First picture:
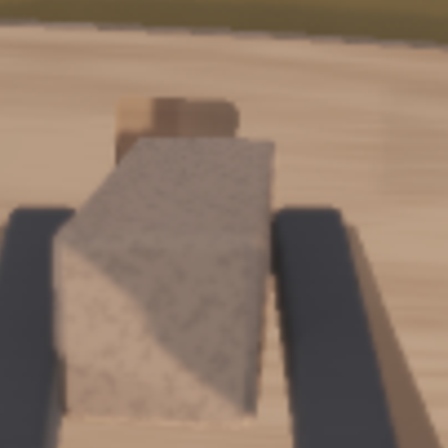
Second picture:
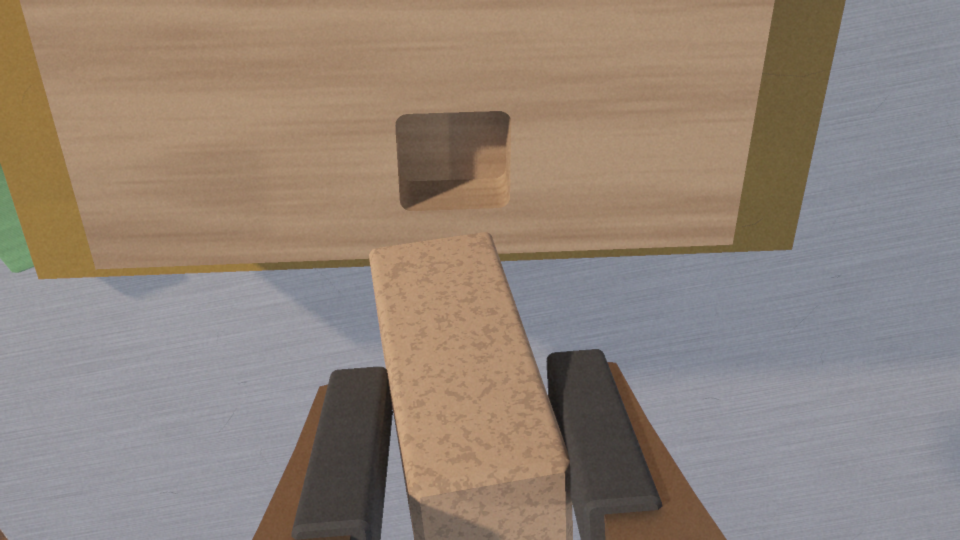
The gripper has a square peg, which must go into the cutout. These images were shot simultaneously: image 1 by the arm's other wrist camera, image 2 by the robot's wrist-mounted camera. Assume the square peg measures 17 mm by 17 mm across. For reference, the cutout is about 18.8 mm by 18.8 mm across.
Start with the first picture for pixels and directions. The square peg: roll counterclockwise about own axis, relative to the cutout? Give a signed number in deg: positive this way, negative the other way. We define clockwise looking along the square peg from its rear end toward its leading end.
3

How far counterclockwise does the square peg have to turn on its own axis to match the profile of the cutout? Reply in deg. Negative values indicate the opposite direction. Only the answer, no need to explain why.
-3

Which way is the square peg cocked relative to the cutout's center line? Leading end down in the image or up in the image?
up

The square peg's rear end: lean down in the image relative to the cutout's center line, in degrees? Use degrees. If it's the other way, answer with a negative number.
2

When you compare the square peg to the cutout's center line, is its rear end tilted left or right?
left

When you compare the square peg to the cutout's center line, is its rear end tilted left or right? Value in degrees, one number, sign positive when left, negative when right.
7

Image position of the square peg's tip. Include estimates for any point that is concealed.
(207, 204)

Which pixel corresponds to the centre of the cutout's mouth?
(174, 159)

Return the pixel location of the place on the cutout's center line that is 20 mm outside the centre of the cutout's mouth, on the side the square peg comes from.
(174, 182)

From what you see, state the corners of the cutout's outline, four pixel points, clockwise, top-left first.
(115, 95), (240, 101), (232, 223), (110, 217)

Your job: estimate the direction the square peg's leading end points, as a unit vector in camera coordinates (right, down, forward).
[0.12, -0.22, 0.97]

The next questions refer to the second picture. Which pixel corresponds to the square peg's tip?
(434, 286)

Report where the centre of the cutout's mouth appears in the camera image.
(454, 162)

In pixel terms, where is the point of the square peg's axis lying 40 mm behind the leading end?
(486, 493)

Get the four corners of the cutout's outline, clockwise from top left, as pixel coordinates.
(394, 114), (511, 110), (510, 207), (400, 211)

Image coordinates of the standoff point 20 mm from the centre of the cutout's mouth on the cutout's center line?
(459, 231)

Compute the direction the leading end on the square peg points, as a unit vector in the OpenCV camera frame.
[-0.18, -0.56, 0.81]

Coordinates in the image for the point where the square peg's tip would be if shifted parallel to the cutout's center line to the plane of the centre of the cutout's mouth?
(429, 162)

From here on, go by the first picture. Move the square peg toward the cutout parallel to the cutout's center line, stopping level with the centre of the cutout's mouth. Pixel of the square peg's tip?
(201, 162)
